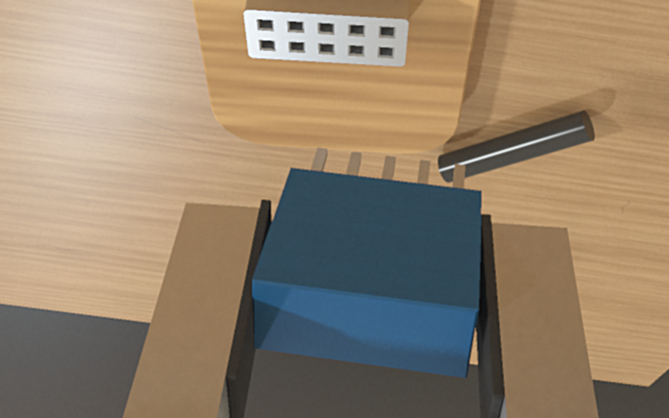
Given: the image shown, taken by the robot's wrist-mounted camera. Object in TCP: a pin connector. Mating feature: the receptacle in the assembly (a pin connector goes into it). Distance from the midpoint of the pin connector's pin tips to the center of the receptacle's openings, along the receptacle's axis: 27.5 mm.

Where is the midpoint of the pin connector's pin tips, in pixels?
(389, 174)

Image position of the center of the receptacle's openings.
(326, 39)

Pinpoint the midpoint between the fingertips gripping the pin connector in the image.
(374, 232)

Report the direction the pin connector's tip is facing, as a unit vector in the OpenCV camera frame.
[0.14, -0.52, 0.84]

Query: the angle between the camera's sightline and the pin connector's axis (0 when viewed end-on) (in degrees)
35

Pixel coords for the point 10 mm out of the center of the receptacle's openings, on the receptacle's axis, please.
(321, 85)

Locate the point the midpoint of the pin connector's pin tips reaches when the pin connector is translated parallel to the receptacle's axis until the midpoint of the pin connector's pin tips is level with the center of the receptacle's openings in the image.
(396, 37)

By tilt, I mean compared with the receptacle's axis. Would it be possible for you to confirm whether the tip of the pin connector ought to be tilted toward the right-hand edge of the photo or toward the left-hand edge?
It ought to be tilted toward the left-hand edge.

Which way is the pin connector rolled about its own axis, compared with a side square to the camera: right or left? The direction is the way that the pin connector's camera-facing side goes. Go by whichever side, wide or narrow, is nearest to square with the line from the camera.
Left

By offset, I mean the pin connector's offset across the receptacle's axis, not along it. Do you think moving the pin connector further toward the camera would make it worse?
Yes

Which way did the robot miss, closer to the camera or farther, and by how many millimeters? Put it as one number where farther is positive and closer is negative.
-2.0 mm

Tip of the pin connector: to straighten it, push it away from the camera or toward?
Toward

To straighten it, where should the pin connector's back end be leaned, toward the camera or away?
It should be leaned away from the camera.
